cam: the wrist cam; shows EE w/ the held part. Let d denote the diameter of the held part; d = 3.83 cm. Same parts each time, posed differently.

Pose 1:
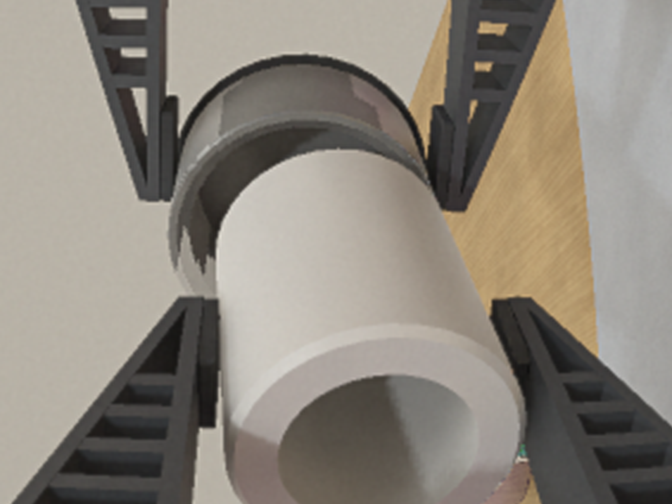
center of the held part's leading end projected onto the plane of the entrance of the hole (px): (331, 242)

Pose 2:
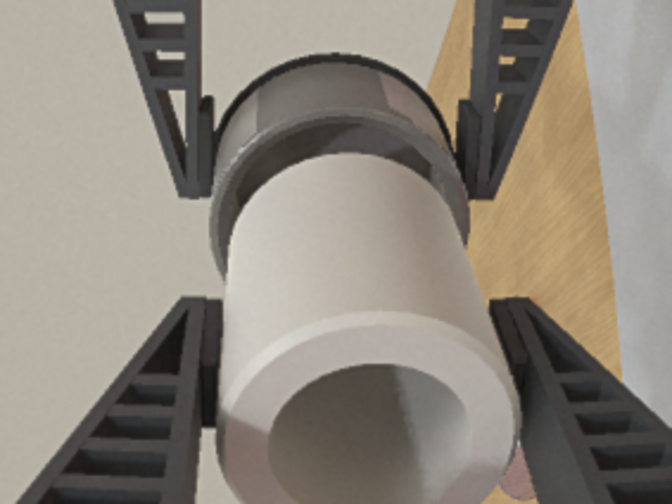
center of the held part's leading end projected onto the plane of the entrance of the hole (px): (340, 231)

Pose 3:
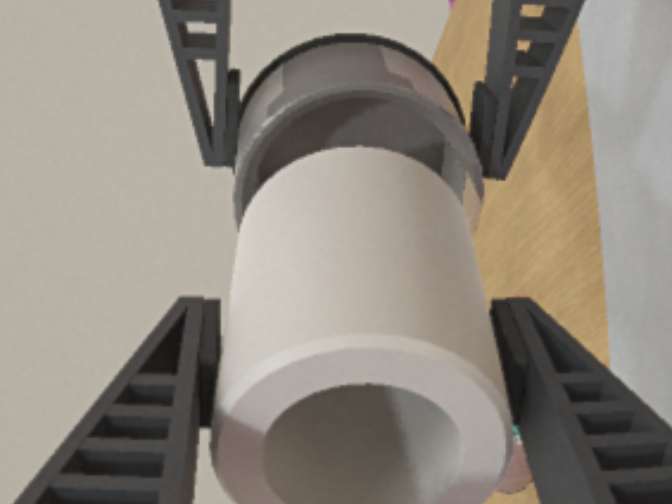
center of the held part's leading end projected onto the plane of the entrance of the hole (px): (346, 201)

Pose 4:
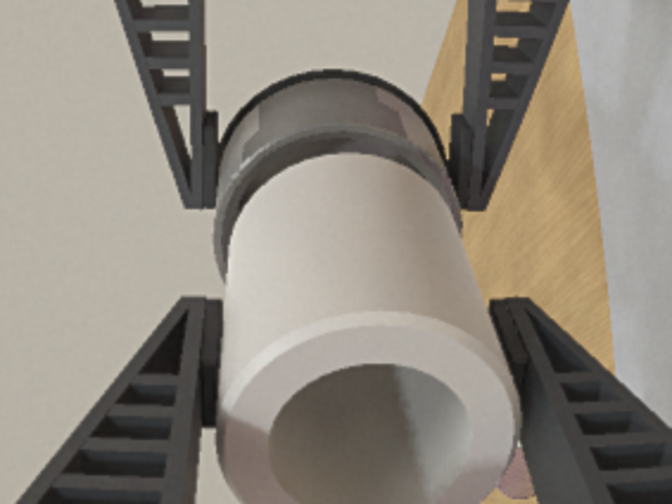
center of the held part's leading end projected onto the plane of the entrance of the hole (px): (338, 215)
